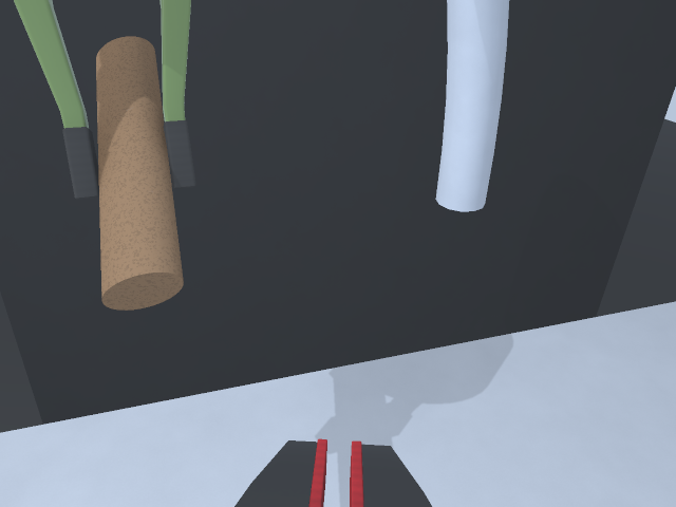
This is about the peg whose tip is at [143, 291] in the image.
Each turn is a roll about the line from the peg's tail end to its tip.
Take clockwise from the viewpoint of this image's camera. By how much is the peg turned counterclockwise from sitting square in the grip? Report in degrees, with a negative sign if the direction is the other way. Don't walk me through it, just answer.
28
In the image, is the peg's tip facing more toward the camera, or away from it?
Toward
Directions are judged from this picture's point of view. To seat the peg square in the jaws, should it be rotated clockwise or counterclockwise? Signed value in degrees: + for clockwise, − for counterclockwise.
28
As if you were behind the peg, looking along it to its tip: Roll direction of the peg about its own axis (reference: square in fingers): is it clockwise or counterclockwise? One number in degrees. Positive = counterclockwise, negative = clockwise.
-28
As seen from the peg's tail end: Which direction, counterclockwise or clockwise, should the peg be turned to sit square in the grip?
Counterclockwise
